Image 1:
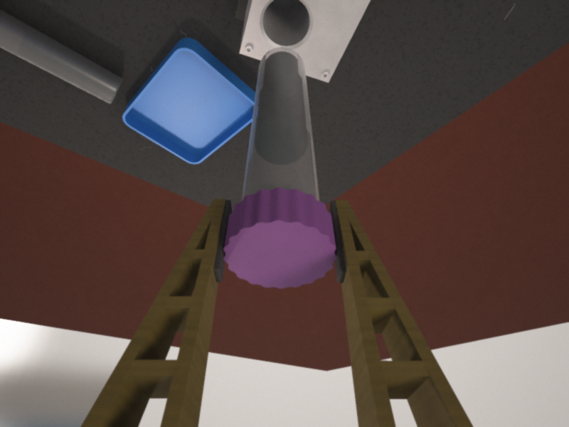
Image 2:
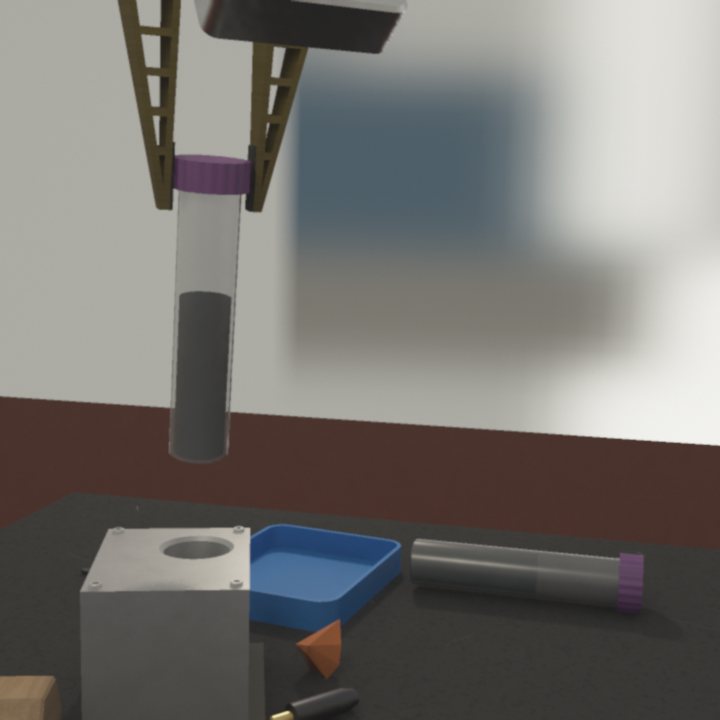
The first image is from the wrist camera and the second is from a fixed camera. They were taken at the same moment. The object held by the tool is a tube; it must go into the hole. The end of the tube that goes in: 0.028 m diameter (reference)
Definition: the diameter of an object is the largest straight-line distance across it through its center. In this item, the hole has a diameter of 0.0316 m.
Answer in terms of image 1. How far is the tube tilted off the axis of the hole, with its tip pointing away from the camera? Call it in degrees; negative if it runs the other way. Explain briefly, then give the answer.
Tip at [281, 70]
50 mm back along its center line: [281, 112]
If it were straight, that would be at [281, 125]
The difference has a component of 12.2 px toward the camera
At about 1.6 px/mm, that's 12.2 / 1.6 = 7.6 mm
Its rear end leans asin(7.6 / 50) = 9° that way, so its tip points away from the camera
Answer: 9

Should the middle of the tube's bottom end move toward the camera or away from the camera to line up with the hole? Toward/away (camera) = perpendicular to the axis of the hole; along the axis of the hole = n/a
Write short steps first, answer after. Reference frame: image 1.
Image 1: tip at [281, 70], hole at [286, 24]
Image 2: tip at [198, 453], hole at [196, 547]
Let g be the gap along the axis, d the offset away from image 1's camera, and s the offset to the right in image 1
s ≈ -2.6 mm
In image 1 it looks 24.4 mm out along the axis: 0.42 g + 0.91 d + 0.01 s = 24.4
In image 2 it looks 44.0 mm out along the axis: 0.95 g + 0.3 d - 0.09 s = 44.0
Solving: g = 44.0 mm, d = 6.5 mm
Answer: toward
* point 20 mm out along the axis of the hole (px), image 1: [286, 39]
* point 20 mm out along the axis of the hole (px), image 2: [196, 506]
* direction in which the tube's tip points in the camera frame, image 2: [-0.08, 0.96, 0.27]
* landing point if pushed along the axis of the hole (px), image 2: [198, 542]
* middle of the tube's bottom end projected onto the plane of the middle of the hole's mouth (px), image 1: [282, 34]

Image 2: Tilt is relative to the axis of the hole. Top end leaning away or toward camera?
toward
